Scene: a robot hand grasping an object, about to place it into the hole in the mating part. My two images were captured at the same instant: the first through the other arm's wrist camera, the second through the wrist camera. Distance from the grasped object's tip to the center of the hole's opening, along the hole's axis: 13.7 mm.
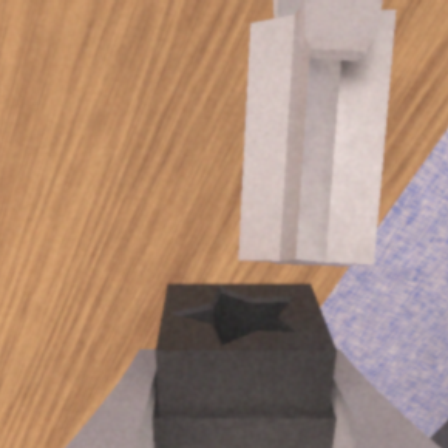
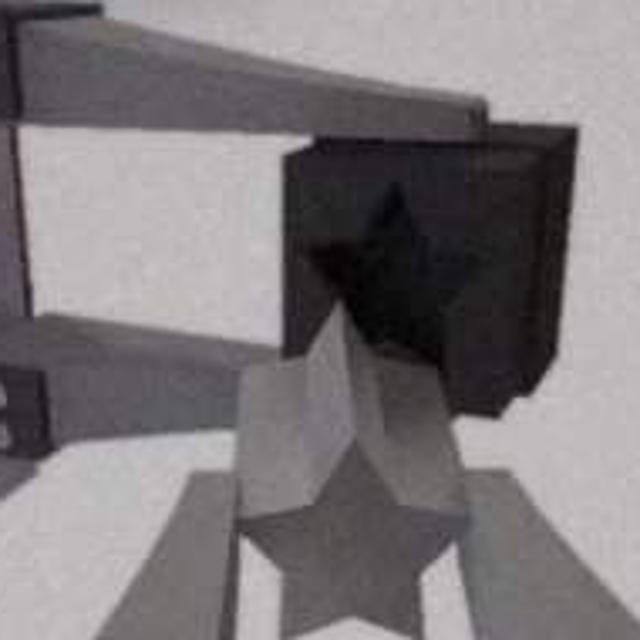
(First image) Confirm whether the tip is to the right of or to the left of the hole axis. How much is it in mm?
Right, 14 mm

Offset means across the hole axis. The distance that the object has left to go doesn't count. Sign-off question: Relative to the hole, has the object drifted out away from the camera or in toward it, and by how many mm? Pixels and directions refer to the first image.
In toward the camera, 2 mm

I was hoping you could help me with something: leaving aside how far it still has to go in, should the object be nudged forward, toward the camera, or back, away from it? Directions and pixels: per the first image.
back

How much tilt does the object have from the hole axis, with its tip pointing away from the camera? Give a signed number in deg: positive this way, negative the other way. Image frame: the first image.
-22

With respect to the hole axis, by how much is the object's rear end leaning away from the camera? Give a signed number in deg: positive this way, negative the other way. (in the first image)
22
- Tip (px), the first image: (306, 263)
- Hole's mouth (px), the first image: (242, 313)
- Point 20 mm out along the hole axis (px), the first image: (244, 230)
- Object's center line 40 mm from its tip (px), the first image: (320, 68)
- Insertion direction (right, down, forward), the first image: [0.00, 0.86, 0.51]
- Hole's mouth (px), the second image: (391, 289)
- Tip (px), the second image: (338, 397)
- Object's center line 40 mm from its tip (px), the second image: (350, 523)
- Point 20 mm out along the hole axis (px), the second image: (347, 322)
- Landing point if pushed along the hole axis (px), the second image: (368, 371)
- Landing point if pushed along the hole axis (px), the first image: (301, 319)

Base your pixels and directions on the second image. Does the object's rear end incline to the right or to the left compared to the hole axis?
Right

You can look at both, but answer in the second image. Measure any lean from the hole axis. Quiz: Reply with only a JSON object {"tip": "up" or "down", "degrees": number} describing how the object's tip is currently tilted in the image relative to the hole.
{"tip": "up", "degrees": 3}
